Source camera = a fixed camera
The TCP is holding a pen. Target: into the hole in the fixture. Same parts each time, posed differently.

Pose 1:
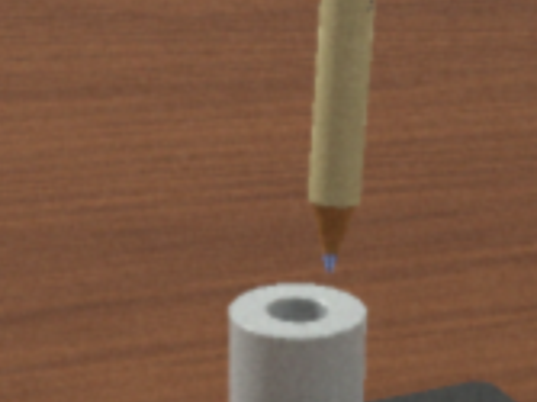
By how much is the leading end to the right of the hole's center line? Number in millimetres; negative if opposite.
+5.8
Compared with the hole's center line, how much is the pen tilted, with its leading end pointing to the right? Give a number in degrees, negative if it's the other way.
-3
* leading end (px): (329, 271)
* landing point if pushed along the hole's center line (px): (327, 326)
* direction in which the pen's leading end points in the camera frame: [-0.10, 0.95, 0.28]
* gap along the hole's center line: 11.4 mm

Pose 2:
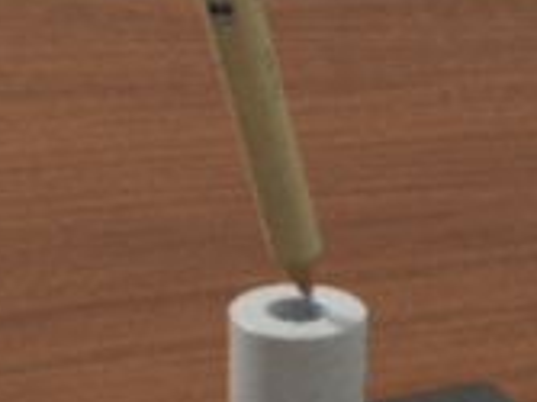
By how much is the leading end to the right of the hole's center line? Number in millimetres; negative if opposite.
+2.3
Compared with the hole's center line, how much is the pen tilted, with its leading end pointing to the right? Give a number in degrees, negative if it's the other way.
+12
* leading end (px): (310, 303)
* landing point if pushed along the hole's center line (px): (310, 310)
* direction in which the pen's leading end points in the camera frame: [0.12, 0.74, 0.66]
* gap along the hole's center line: 1.6 mm

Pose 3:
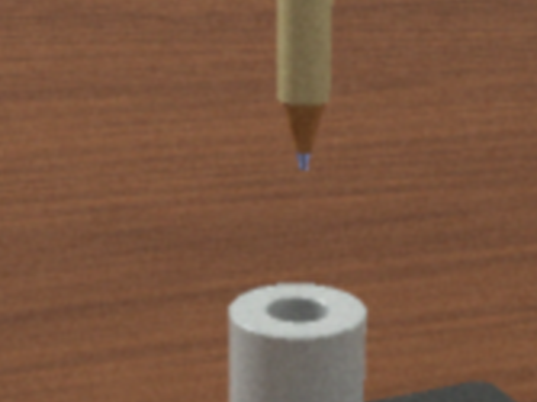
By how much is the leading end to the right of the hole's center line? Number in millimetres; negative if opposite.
+0.5
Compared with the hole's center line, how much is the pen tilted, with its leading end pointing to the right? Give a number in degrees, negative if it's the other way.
0
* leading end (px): (303, 169)
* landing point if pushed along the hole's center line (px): (300, 308)
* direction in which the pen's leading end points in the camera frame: [-0.06, 0.92, 0.38]
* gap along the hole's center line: 28.9 mm

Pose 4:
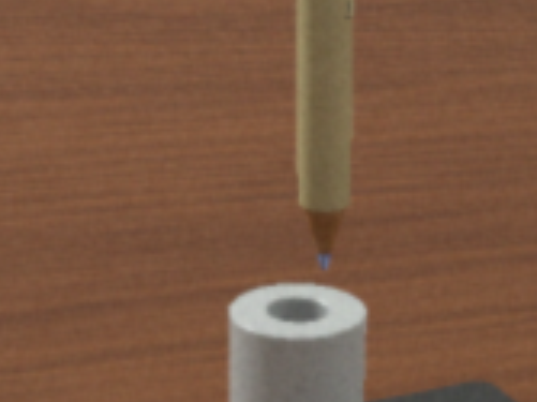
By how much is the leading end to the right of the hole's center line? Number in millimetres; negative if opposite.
+4.9
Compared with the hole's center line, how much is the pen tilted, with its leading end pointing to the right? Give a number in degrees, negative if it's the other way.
+1
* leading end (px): (324, 268)
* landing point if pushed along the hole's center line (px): (322, 321)
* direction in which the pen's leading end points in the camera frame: [-0.05, 0.89, 0.45]
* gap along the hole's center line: 11.1 mm

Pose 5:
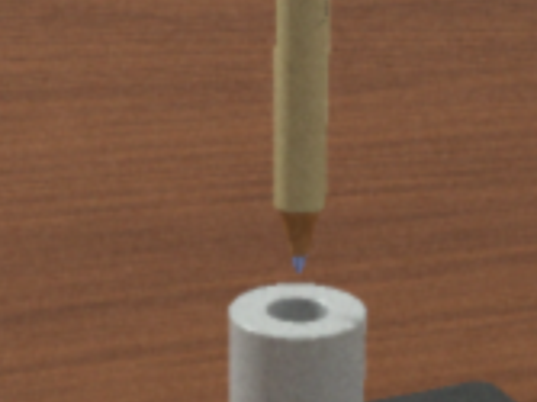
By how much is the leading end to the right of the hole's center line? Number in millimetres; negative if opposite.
0.0
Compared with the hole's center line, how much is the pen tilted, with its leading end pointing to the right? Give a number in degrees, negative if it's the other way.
0
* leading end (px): (298, 271)
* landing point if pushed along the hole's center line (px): (298, 309)
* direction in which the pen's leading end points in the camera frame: [-0.06, 0.92, 0.39]
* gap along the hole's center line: 8.0 mm

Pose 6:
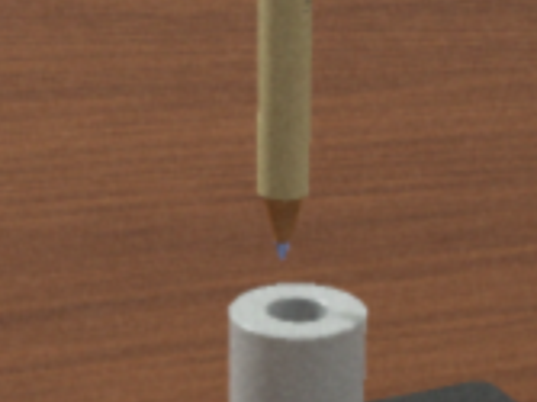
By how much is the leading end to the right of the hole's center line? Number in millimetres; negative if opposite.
-3.3
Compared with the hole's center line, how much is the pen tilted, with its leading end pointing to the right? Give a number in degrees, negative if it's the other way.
0
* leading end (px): (282, 257)
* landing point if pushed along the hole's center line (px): (281, 304)
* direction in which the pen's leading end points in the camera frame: [-0.07, 0.91, 0.41]
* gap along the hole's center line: 9.9 mm

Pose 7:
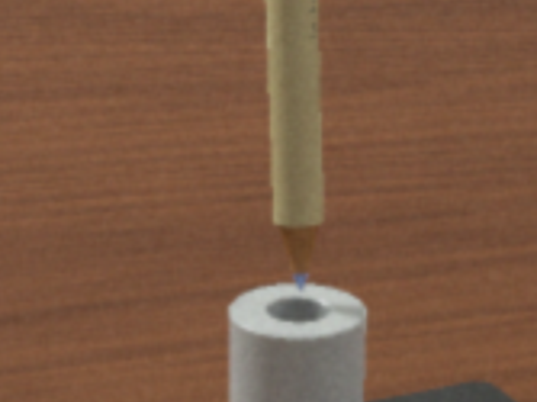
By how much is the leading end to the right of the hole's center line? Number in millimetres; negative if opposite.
+0.4
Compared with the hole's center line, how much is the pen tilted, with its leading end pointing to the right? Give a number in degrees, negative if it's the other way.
+3
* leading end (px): (300, 290)
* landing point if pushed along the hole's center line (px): (300, 303)
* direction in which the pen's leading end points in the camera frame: [0.00, 0.97, 0.26]
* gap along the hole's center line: 2.9 mm

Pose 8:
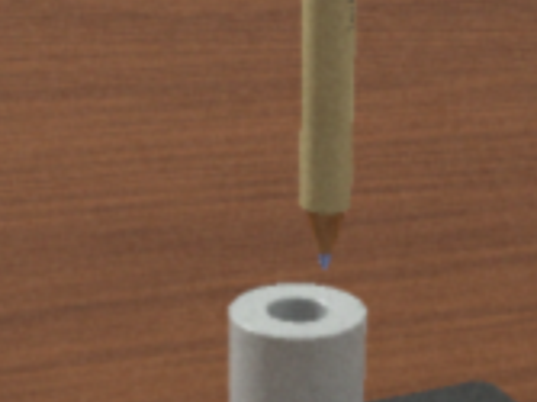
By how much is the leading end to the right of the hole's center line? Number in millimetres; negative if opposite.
+5.1
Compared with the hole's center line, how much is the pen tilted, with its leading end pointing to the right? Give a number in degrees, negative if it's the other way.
0
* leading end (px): (324, 268)
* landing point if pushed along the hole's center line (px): (324, 299)
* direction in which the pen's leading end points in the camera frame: [-0.06, 0.89, 0.45]
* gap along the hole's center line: 6.8 mm
